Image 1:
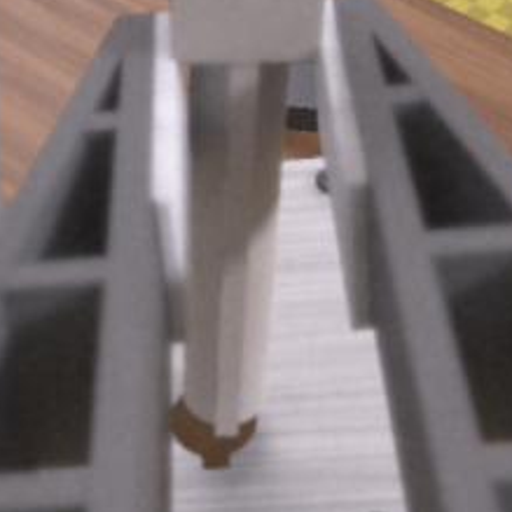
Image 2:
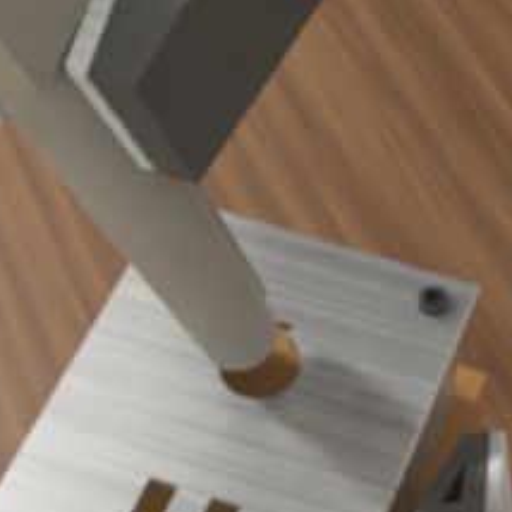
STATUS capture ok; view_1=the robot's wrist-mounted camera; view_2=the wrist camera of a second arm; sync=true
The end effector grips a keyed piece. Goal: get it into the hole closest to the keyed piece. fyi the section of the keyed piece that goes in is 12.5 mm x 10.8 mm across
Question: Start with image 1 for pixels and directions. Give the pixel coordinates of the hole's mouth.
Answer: (213, 419)

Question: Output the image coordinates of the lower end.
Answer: (223, 395)

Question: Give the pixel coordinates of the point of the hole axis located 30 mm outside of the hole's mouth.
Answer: (193, 287)

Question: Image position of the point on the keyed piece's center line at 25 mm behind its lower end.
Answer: (230, 256)

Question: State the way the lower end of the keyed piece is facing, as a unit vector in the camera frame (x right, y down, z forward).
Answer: [0.03, 0.78, 0.63]

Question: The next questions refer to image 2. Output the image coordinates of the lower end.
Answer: (241, 336)

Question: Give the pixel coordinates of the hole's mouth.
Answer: (259, 363)

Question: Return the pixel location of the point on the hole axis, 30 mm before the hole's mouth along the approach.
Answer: (220, 220)

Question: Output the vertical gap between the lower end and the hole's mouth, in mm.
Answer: 6

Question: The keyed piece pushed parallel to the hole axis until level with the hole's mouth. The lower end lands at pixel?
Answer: (248, 359)

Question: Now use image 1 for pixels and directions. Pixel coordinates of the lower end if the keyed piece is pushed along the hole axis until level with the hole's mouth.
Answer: (226, 418)

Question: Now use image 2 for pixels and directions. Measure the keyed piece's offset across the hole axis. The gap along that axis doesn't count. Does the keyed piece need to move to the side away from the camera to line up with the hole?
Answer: No

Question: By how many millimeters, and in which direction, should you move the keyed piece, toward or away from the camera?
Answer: 1 mm toward the camera

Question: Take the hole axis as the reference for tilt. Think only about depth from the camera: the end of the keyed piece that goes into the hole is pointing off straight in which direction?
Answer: Away from the camera

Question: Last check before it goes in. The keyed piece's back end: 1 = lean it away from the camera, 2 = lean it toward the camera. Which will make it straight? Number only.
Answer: 1

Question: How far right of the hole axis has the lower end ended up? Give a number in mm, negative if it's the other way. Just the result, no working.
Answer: -1

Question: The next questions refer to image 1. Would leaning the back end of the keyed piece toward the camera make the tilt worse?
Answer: No
